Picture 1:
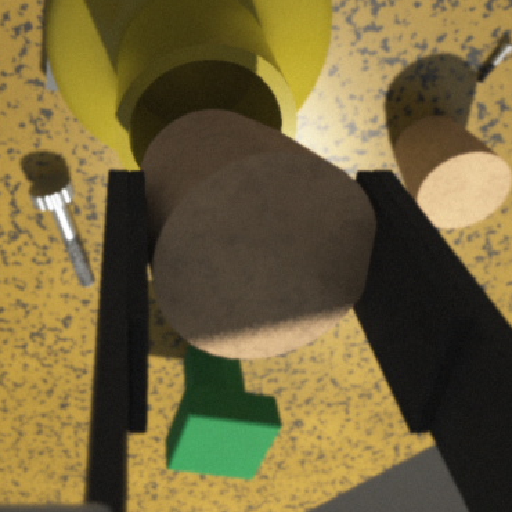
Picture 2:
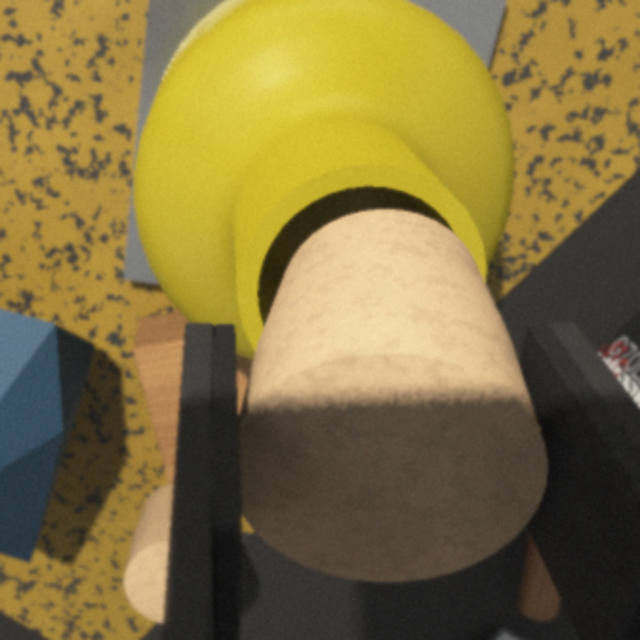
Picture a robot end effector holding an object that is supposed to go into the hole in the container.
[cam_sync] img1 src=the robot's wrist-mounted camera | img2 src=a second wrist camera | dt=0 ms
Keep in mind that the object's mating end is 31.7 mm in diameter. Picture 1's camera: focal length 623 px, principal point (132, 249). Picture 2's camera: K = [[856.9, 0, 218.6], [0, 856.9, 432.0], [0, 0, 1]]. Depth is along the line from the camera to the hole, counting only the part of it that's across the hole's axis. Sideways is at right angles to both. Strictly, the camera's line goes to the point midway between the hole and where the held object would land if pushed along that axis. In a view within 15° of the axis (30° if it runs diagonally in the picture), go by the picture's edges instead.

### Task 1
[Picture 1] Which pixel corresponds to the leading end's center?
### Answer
(207, 178)
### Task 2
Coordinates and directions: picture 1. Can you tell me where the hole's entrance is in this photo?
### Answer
(204, 134)
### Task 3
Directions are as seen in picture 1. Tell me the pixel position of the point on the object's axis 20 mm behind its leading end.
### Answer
(235, 219)
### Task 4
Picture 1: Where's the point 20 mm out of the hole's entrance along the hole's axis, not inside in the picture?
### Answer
(214, 184)
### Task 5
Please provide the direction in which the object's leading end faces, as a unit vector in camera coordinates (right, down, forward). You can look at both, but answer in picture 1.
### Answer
[-0.13, -0.44, 0.89]
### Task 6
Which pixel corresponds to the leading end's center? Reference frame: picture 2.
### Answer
(379, 300)
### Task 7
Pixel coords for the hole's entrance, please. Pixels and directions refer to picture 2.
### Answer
(361, 290)
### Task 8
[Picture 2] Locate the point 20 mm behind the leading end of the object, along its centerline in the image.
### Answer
(380, 388)
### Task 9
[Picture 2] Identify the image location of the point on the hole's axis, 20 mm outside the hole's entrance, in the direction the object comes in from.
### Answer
(383, 343)
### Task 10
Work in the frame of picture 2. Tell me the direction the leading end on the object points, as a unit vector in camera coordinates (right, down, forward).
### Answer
[0.13, -0.65, 0.75]
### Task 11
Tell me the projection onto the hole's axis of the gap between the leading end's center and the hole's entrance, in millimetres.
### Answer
12.5
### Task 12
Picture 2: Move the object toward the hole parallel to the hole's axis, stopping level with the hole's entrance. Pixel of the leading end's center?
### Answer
(365, 270)
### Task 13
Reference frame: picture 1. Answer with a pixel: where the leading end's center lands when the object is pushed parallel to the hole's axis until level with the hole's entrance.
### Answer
(202, 147)
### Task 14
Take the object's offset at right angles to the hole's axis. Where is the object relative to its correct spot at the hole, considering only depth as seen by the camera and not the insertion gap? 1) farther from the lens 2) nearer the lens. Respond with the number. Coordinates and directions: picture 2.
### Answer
2
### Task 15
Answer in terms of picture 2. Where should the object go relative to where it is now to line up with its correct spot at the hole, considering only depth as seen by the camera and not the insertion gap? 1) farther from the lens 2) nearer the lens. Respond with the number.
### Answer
1
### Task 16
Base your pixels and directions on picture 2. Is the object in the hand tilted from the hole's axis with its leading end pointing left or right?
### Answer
Right
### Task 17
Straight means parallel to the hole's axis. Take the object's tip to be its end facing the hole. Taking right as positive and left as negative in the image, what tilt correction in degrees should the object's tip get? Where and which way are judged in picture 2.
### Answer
-12°
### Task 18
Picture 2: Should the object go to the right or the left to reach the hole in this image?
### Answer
The left
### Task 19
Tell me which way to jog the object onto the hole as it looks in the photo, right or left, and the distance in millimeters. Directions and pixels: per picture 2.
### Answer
Left, 1.8 millimeters
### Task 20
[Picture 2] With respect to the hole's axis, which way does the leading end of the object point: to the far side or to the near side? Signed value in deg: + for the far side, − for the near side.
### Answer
-7
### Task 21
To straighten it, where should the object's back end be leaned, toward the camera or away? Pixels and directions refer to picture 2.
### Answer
It should be leaned toward the camera.
